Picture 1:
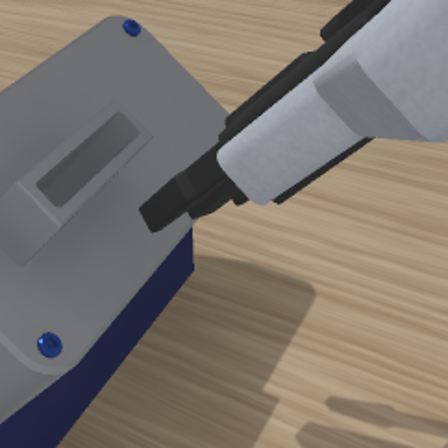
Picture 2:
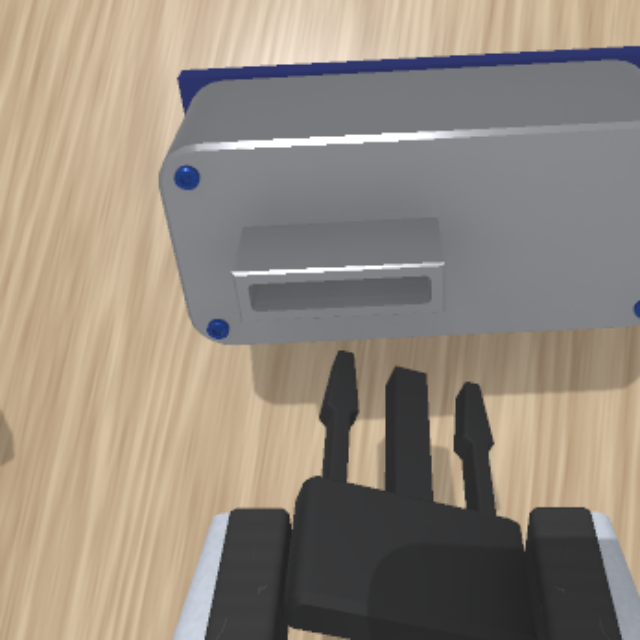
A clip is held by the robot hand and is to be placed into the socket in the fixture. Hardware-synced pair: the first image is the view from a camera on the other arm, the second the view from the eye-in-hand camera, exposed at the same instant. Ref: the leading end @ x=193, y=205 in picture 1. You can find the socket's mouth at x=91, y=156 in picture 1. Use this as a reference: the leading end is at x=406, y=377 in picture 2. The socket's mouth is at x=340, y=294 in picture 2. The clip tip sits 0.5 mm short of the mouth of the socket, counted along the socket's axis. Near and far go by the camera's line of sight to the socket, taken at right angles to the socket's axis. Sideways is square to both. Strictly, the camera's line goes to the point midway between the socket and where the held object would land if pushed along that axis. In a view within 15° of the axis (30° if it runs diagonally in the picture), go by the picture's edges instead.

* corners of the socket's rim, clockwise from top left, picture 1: x=33, y=184, x=119, y=110, x=141, y=132, x=58, y=210
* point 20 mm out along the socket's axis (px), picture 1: x=160, y=85
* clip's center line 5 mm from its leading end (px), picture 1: x=211, y=191
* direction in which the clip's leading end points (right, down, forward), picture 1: [-0.52, 0.45, 0.72]
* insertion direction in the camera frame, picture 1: [-0.52, 0.50, 0.70]
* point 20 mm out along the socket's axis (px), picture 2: x=336, y=385
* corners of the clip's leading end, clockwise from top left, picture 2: x=338, y=349, x=480, y=384, x=469, y=403, x=330, y=369
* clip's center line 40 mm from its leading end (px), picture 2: x=411, y=611
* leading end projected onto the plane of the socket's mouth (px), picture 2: x=405, y=375
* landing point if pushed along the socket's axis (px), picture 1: x=192, y=206
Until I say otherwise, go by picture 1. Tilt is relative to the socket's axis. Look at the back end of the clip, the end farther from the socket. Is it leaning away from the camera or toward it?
Toward it
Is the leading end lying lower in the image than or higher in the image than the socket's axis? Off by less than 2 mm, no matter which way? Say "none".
lower
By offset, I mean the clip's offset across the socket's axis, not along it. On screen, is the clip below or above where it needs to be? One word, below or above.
below
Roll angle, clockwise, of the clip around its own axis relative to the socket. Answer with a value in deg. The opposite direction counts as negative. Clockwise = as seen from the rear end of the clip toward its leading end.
21
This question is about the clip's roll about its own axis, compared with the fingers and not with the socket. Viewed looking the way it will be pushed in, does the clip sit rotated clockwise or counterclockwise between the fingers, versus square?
clockwise
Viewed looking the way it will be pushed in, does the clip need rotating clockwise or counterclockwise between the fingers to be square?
counterclockwise
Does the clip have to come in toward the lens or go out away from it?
in
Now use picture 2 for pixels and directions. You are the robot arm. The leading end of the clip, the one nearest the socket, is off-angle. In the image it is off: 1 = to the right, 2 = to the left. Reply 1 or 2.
1
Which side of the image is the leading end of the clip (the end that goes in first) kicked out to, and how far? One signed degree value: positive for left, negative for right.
-2°
